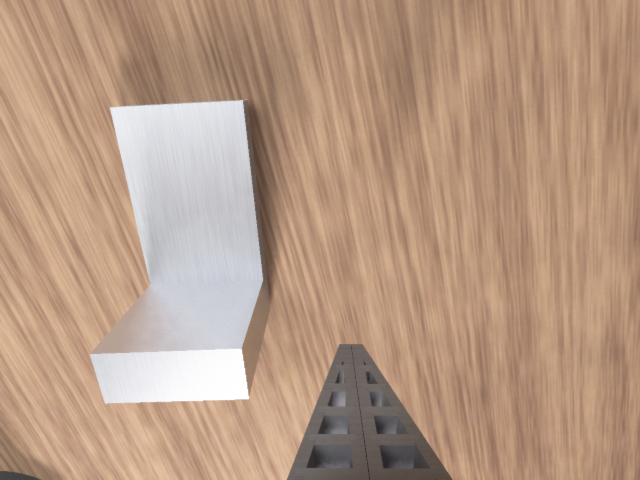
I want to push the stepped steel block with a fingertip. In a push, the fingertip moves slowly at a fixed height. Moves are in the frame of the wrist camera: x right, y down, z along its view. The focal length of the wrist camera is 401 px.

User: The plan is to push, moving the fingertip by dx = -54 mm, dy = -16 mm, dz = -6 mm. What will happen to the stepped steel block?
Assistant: It slides along with almost no turn.

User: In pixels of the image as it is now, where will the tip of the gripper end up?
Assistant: (205, 310)

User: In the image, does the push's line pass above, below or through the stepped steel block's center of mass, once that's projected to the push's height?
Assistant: Through it

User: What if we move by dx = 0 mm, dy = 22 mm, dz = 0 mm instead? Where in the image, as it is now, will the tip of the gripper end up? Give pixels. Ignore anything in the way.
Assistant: (350, 408)

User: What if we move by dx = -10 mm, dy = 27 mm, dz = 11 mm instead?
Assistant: (323, 407)
